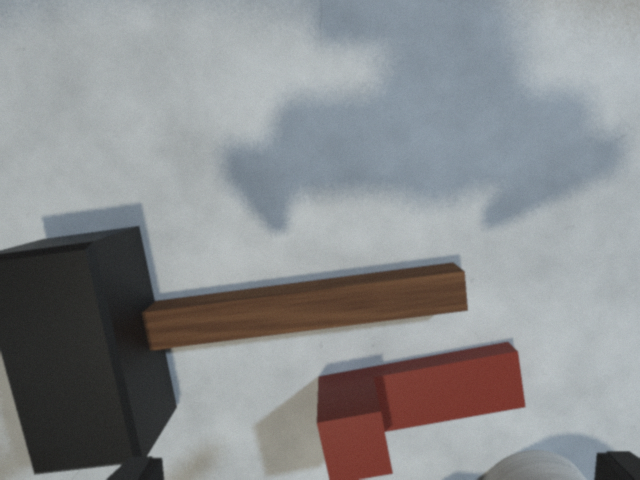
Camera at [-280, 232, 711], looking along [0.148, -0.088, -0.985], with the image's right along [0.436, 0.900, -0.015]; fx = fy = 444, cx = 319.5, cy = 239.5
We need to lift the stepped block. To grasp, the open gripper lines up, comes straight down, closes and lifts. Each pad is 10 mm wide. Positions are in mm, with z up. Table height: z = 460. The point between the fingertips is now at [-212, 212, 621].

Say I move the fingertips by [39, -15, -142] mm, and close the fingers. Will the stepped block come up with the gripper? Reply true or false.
false

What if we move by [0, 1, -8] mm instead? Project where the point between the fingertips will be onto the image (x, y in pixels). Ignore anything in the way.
[376, 449]

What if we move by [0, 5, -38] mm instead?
[379, 383]

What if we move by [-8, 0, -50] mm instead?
[350, 351]

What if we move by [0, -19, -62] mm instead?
[311, 378]
